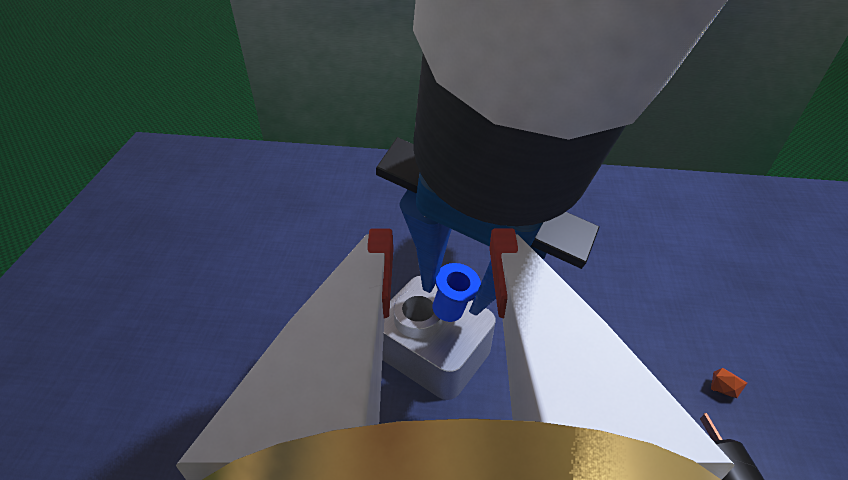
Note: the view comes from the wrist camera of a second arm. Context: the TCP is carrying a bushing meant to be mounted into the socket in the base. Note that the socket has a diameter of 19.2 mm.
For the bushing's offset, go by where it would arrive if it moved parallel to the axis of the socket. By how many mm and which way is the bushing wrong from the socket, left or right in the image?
17.3 mm right
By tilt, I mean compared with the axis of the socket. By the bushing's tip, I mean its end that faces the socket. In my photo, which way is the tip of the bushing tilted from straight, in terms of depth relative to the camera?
Away from the camera
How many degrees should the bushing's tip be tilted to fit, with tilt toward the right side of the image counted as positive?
10°
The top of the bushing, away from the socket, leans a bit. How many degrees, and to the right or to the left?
10° to the right
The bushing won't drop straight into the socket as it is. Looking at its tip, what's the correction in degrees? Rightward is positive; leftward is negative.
+10°
